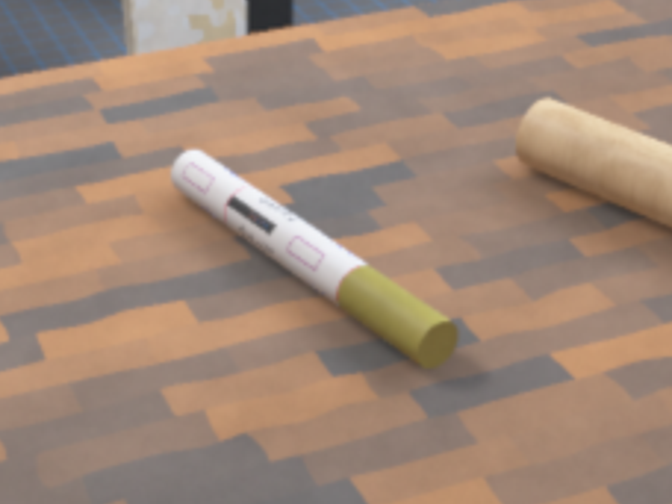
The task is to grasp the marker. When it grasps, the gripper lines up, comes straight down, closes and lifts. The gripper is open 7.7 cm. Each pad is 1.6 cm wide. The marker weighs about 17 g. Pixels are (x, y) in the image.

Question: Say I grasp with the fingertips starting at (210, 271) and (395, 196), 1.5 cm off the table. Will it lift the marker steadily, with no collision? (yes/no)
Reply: no
